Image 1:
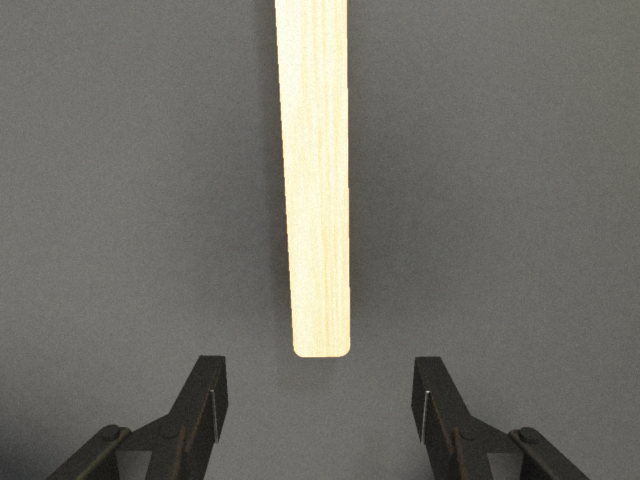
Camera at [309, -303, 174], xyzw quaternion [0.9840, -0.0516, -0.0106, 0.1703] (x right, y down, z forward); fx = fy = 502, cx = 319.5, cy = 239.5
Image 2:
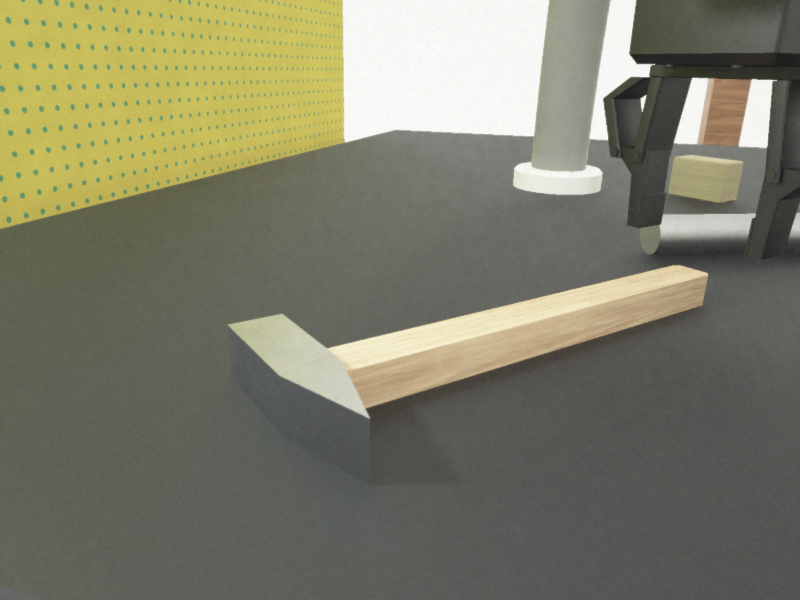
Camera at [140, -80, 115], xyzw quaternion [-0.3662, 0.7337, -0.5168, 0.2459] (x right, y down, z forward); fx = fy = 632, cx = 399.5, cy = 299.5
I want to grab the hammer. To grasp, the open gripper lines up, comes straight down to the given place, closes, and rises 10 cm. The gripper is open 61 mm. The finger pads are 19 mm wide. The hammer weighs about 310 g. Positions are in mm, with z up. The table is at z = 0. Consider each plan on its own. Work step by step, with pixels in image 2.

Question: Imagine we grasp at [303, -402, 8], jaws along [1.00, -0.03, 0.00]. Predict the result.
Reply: Open fingertips: [632, 268] and [736, 298]
Their height above the table: 8 mm
Way in: clear.
The fingers overlap it by 8 mm from their tips.
Width at the pads: 19 mm
Once gripped, the pads press on it head-on.
Weight: about 310 g
Center of mass: [338, 370], 209 mm horizontally from the middle of where it's gripped
That's more twist than the pads can resist.
Answer: It swings in the fingers, since they grip too far from its center of mass.

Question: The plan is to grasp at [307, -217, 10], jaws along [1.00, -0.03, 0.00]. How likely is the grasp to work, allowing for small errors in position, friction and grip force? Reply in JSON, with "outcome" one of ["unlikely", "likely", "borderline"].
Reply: Open fingertips: [368, 337] and [466, 397]
Their height above the table: 10 mm
Way in: clear.
The fingers overlap it by 7 mm from their tips.
Width at the pads: 21 mm
Once gripped, the pads press on it head-on.
Weight: about 310 g
Center of mass: [338, 370], 27 mm horizontally from the middle of where it's gripped
The pads can hold that.
Answer: {"outcome": "likely"}

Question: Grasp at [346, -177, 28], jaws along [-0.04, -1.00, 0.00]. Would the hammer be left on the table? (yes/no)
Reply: Open fingertips: [184, 327] and [336, 295]
Their height above the table: 28 mm
Way in: clear.
Between the pads: nothing. They close 6 mm short of it.
Answer: yes

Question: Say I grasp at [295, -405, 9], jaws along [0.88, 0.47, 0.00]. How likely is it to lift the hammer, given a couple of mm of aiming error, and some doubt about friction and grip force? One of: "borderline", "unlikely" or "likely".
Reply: Open fingertips: [638, 276] and [762, 293]
Their height above the table: 9 mm
Way in: clear.
The fingers overlap it by 8 mm from their tips.
They meet a corner or a slope.
That's too steep for friction to hold.
Answer: unlikely

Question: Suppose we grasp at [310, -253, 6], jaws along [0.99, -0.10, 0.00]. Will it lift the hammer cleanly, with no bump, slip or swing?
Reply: Open fingertips: [433, 322] and [525, 376]
Their height above the table: 6 mm
Way in: clear.
The fingers overlap it by 10 mm from their tips.
Width at the pads: 20 mm
Once gripped, the pads press on it head-on.
Weight: about 310 g
Center of mass: [338, 370], 63 mm horizontally from the middle of where it's gripped
The pads can hold that.
Answer: Yes.
